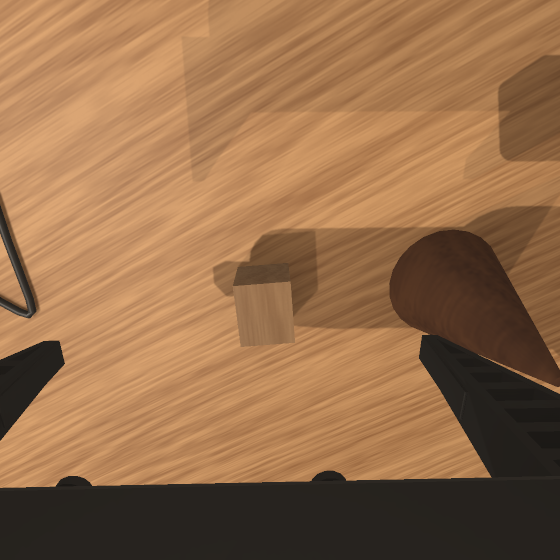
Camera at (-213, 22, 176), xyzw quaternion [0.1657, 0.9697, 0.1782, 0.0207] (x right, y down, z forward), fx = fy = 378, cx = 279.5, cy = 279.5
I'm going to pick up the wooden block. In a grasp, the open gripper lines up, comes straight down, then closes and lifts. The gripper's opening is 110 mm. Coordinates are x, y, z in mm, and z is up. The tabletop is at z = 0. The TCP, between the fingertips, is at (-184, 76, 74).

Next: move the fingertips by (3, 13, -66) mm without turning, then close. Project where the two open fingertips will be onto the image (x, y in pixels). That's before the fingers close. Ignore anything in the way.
(142, 302) and (369, 299)

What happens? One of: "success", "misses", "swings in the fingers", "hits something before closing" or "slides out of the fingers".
success

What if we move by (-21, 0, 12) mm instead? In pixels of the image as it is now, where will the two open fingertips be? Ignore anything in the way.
(106, 354) and (510, 347)

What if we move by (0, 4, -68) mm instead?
(140, 282) and (370, 279)

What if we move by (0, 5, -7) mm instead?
(81, 353) and (415, 348)

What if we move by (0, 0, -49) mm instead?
(121, 291) and (378, 288)
